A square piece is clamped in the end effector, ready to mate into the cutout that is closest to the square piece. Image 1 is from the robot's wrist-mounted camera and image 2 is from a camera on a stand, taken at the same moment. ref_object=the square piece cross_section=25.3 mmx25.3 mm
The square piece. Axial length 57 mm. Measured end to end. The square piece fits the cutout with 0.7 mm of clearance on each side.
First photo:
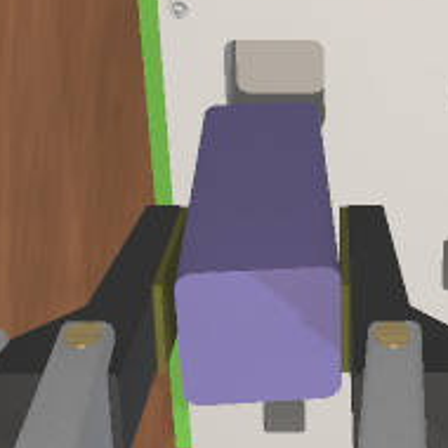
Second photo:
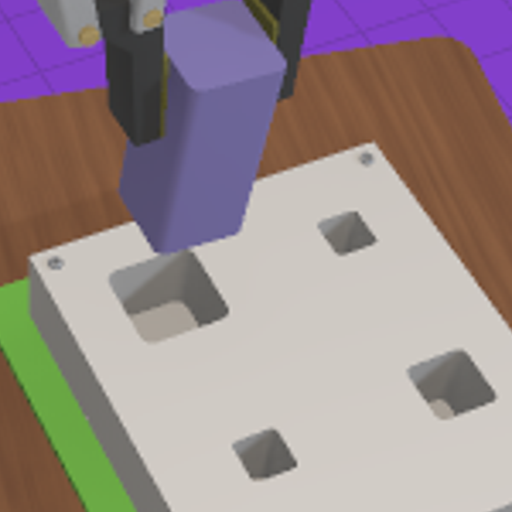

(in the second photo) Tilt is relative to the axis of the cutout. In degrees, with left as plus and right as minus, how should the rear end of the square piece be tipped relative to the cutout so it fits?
+4°

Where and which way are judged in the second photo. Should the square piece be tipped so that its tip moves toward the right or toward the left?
Its tip should move toward the right.

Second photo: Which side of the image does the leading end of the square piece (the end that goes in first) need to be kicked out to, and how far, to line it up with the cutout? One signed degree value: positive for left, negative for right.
-4°

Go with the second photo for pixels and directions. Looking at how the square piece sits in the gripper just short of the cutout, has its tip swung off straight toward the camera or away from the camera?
Its tip has swung 2° toward the camera.

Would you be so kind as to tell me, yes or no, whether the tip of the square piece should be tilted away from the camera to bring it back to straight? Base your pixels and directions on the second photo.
Yes
